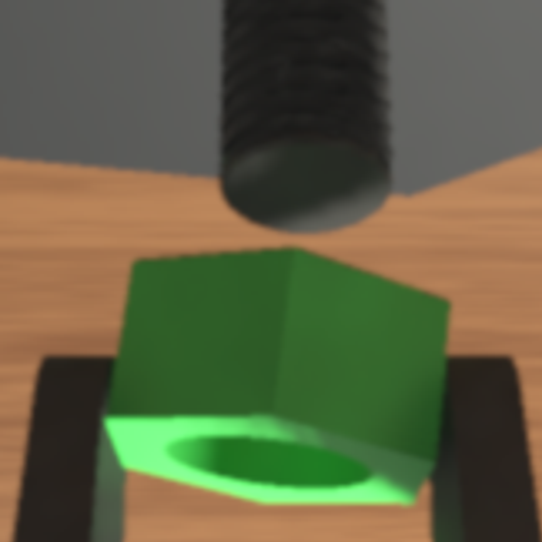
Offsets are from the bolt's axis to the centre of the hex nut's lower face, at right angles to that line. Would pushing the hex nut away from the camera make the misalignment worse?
No
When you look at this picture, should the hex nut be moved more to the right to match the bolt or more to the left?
right
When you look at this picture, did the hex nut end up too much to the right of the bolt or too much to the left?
left
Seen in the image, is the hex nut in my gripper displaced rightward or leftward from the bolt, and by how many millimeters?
Leftward, 1 mm
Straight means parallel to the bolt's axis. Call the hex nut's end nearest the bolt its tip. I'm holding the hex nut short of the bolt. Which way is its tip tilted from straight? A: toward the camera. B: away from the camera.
A
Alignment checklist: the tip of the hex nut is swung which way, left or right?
right
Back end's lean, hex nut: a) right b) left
b
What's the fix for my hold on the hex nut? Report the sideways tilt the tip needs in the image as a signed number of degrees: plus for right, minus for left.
-7°
